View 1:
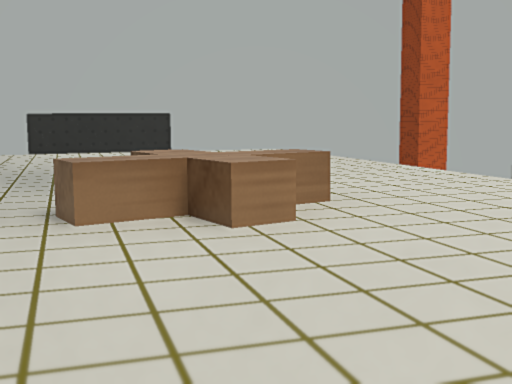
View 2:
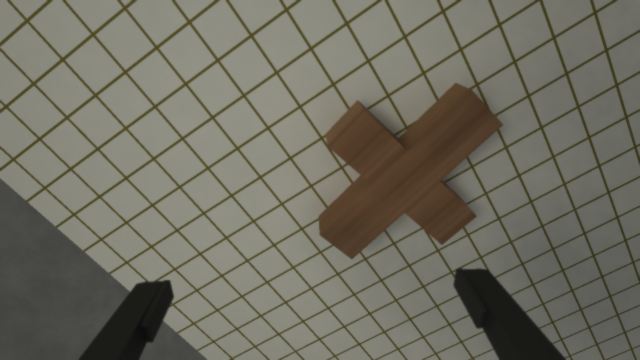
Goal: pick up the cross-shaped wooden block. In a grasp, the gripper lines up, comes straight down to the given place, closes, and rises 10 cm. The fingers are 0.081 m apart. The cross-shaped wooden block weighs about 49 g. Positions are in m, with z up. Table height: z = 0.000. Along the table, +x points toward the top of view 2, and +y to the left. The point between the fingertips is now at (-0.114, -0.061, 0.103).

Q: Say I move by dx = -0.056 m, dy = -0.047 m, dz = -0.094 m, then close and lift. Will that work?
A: No.

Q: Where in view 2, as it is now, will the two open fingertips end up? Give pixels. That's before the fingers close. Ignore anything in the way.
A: (323, 251) and (460, 246)

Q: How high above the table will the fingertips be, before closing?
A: 0.009 m

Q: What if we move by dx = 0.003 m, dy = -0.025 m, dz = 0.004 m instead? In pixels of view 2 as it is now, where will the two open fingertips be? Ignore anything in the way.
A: (258, 288) and (548, 276)

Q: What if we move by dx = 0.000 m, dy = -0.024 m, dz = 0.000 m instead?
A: (258, 285) and (536, 274)

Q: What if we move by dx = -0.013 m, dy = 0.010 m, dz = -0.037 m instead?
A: (183, 249) and (390, 241)

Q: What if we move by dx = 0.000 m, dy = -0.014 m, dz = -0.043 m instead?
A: (244, 212) and (448, 205)

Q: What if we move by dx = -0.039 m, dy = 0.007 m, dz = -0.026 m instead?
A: (194, 321) and (399, 313)

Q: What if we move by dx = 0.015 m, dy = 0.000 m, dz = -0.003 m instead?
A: (168, 237) and (457, 227)

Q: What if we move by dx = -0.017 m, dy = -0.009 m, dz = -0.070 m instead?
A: (245, 215) and (413, 209)
